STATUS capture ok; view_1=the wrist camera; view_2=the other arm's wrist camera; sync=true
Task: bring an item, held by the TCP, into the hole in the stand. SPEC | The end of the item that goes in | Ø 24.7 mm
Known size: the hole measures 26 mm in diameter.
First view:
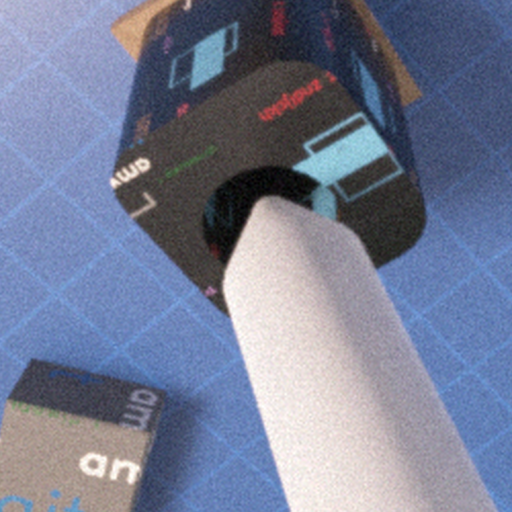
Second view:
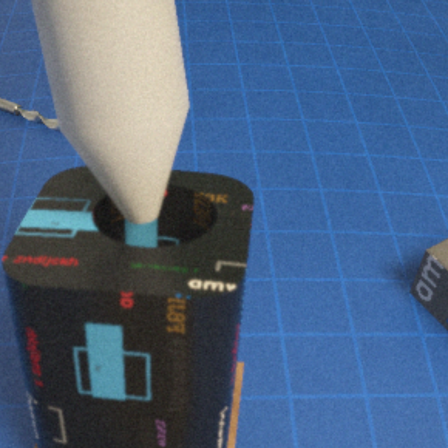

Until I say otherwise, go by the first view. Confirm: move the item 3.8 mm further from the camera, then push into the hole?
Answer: No. Tilt the item's rear end 12 deg to the left, pivoting on its tip. Then make that move, and slide it straight in.
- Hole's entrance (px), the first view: (272, 225)
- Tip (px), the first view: (270, 210)
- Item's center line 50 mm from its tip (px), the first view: (339, 381)
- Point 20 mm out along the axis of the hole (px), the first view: (273, 288)
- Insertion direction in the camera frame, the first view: [-0.17, -0.55, 0.82]
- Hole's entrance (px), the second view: (154, 212)
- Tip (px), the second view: (142, 217)
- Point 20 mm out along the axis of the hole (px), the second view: (154, 125)
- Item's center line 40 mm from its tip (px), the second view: (107, 25)
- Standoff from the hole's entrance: 0.8 mm
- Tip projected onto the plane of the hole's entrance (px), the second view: (142, 220)
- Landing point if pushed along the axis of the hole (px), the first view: (270, 208)
